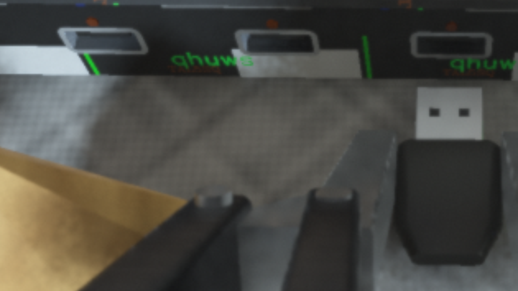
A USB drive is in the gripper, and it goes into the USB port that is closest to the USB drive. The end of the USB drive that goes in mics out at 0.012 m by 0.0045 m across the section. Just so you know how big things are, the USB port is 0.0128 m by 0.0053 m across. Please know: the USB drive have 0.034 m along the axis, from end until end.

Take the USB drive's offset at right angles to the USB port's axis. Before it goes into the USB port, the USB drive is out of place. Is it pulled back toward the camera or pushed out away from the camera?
Pushed out
